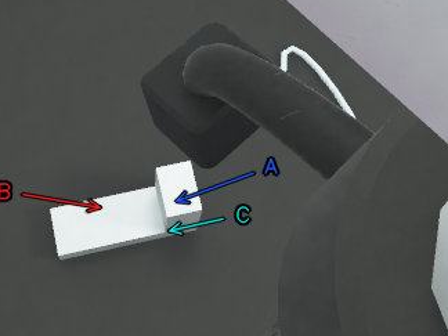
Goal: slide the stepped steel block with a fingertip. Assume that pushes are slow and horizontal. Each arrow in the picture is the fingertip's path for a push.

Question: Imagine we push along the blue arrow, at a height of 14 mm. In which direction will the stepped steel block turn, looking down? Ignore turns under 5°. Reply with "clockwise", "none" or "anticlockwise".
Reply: none
